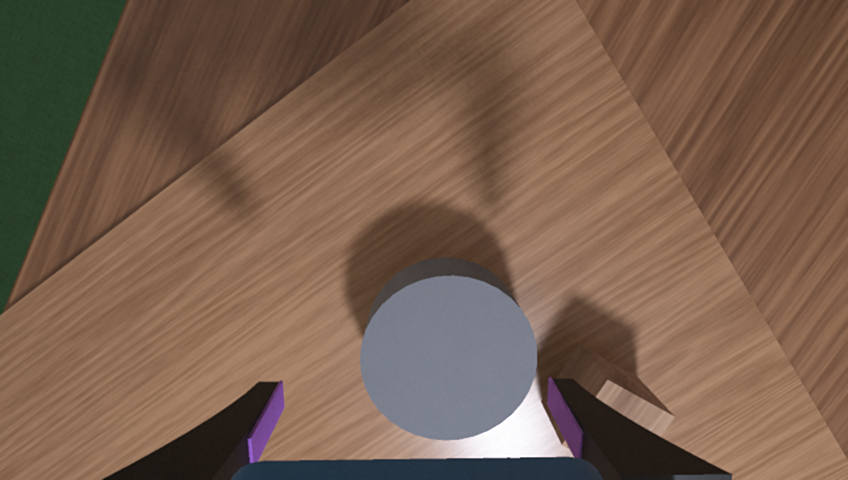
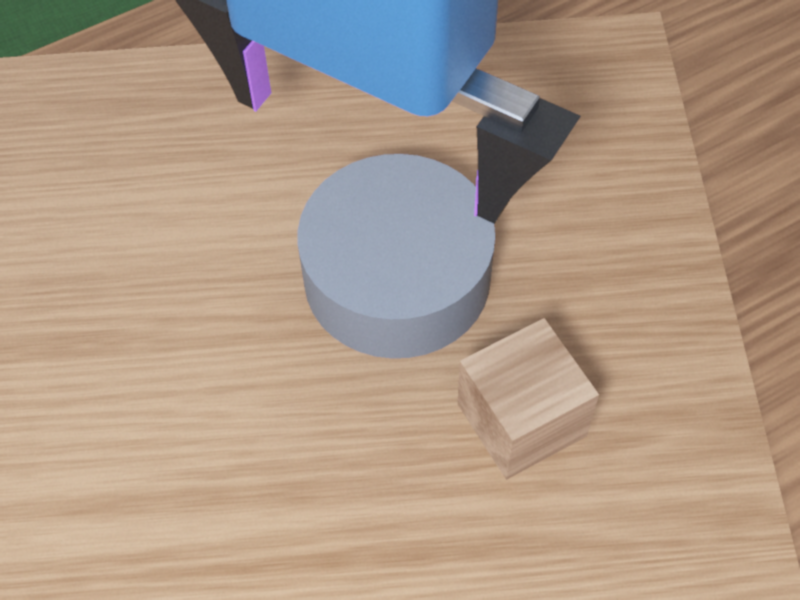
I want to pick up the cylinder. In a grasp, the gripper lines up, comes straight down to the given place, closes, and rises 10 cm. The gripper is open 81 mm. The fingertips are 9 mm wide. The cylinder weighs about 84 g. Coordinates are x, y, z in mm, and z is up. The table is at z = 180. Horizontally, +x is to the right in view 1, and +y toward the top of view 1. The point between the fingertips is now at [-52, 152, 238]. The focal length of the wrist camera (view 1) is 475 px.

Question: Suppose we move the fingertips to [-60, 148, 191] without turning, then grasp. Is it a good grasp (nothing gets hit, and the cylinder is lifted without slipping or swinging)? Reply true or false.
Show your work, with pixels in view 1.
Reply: Open fingertips: [296, 343] and [496, 341]
Their height above the table: 11 mm
Way in: a finger hits the cylinder at [503, 369].
Answer: false
